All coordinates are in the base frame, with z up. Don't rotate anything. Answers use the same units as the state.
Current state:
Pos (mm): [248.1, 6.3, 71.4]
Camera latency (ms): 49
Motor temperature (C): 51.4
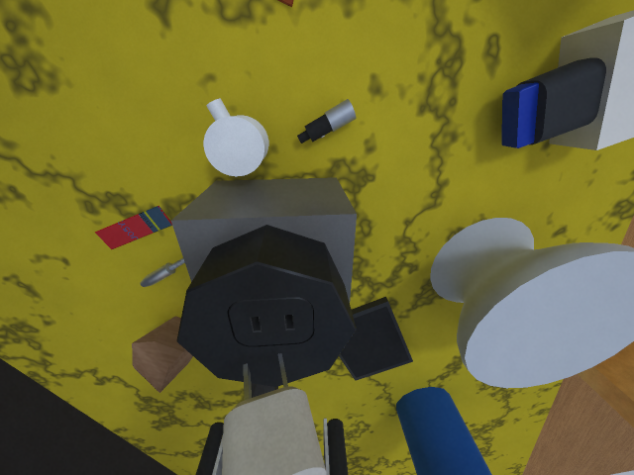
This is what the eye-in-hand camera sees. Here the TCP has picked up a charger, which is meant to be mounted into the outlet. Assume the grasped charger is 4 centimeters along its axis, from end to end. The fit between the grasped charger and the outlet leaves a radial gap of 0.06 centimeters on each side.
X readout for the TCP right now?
248.1 mm
